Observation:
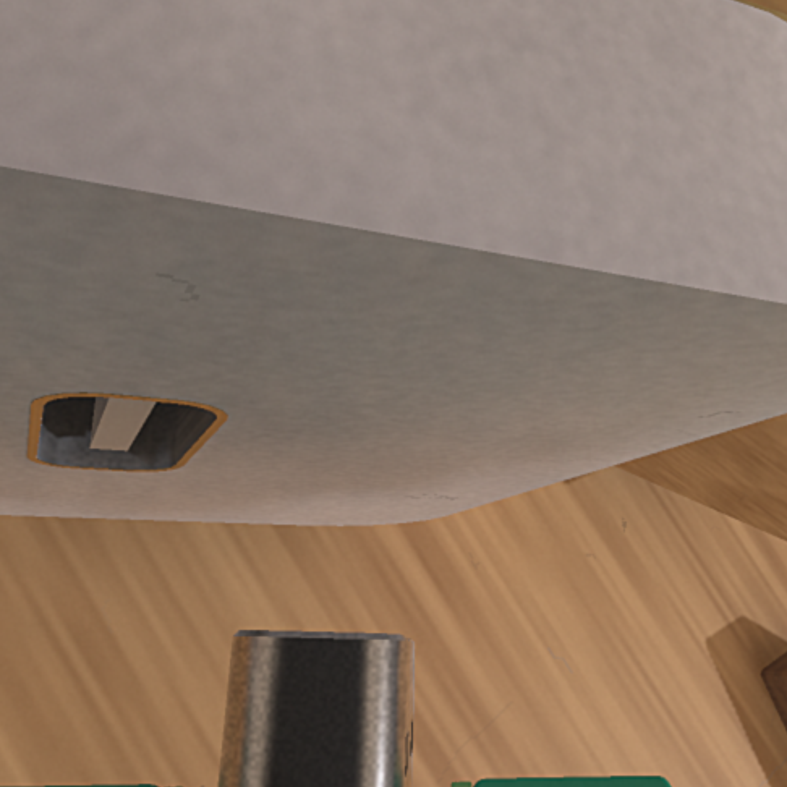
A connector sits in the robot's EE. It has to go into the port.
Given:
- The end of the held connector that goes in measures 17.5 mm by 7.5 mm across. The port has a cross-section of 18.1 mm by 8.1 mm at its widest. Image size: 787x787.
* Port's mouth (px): x=119, y=439
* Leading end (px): x=337, y=635
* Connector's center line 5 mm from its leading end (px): x=330, y=747
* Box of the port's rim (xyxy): [36, 395, 216, 469]
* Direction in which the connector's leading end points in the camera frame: [0.02, -0.93, 0.37]
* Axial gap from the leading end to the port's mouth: 10.4 mm
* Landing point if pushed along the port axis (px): x=340, y=430
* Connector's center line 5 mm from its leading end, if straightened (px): x=335, y=747
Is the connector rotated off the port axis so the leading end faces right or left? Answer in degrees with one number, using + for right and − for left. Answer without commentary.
2
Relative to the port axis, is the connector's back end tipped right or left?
Left
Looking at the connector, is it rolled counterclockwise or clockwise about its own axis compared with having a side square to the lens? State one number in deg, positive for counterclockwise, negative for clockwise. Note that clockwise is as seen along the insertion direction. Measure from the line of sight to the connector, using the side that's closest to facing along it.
6
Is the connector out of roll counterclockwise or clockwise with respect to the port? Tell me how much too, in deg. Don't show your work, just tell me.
Counterclockwise, 25°
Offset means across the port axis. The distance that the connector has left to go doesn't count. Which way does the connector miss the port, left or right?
right
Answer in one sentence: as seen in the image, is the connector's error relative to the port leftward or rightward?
Its error is rightward.
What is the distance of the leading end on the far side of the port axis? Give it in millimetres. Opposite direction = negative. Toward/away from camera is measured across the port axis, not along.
-3.7
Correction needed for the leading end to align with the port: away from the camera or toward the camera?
Away
